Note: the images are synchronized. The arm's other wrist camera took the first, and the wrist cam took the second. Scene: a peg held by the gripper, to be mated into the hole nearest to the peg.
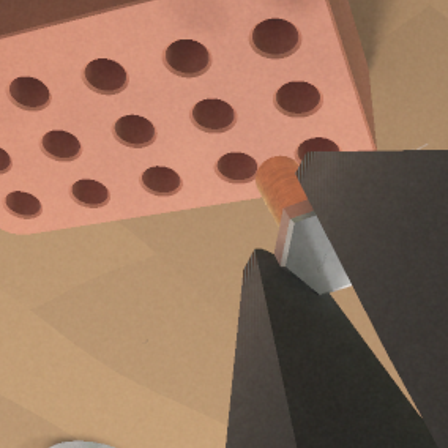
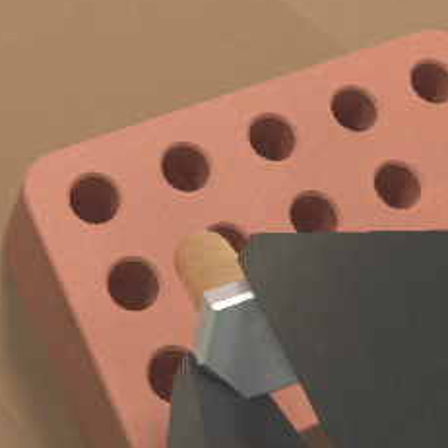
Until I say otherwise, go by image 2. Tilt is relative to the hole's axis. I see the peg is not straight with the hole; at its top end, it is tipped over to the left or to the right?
It is tipped to the left.
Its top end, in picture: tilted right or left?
left
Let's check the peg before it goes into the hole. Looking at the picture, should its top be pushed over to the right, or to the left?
Right
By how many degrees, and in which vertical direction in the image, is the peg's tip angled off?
33° up
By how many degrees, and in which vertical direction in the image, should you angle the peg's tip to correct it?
33° down
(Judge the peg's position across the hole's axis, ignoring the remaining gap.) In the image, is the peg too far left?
No
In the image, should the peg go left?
Yes
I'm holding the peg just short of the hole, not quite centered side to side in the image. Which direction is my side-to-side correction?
Leftward.
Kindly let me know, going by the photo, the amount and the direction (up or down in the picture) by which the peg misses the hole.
Down, 3 mm
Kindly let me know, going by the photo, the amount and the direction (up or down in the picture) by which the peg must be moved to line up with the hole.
Up, 3 mm
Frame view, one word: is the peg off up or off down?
down
